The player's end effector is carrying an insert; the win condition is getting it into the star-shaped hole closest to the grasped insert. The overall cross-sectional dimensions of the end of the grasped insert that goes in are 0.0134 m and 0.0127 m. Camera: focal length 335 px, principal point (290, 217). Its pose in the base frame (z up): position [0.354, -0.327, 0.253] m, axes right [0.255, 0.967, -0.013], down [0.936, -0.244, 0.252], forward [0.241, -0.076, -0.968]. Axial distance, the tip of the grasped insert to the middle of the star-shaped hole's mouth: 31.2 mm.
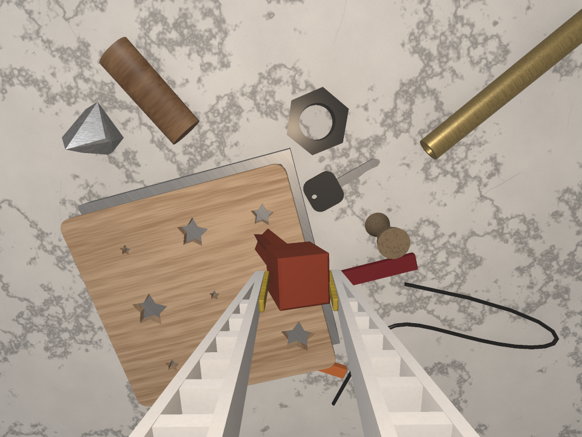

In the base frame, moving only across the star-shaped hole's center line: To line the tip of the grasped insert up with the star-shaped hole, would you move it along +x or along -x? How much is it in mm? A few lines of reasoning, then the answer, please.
Move right ≈ -6.0 mm, along [0.55, 0.84, 0.00]
Move farther from the camera ≈ -4.7 mm, along [0.84, -0.55, 0.00]
x: -6.0 × 0.55 + -4.7 × 0.84 = -7.2 mm
So: -x, 7.2 mm
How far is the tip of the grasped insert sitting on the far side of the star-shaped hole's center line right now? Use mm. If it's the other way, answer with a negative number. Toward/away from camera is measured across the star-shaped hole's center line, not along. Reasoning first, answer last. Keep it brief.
Tip at (264, 240), star-shaped hole at (262, 215)
Gap along the axis ≈ 31.2 mm
Pushed straight in, it lands at (268, 225)
Its miss has a component of 7.2 px farther from the camera
Scale that way ≈ 1.52 px/mm
Offset = 7.2 / 1.52 = 4.7 mm
So: 4.7
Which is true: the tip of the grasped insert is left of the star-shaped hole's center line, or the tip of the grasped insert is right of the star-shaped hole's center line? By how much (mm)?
right, 6.0 mm
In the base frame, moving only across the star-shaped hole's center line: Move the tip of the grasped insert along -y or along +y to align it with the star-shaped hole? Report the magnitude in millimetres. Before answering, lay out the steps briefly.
Move right ≈ -6.0 mm, along [0.55, 0.84, 0.00]
Move farther from the camera ≈ -4.7 mm, along [0.84, -0.55, 0.00]
y: -6.0 × 0.84 + -4.7 × -0.55 = -2.5 mm
So: -y, 2.5 mm
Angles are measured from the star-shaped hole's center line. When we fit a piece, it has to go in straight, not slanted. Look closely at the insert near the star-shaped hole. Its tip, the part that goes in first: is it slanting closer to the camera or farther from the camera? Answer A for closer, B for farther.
B
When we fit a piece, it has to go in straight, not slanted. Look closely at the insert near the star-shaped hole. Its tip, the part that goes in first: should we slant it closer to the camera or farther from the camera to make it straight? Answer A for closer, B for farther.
A
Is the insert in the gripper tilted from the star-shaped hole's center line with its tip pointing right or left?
left
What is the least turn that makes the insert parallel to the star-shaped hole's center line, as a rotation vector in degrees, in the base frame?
[17, 3, 0]
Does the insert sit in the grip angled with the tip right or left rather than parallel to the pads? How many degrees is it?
left, 16 deg
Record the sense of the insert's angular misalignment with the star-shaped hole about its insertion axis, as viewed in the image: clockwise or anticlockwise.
clockwise
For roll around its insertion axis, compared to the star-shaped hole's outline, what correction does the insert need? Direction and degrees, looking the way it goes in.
Counterclockwise 13°
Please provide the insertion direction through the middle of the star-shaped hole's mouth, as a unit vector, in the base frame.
[0.00, 0.00, -1.00]
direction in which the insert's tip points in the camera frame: [-0.26, -0.12, 0.96]
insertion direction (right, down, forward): [0.01, -0.25, 0.97]
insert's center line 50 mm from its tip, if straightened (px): (253, 280)
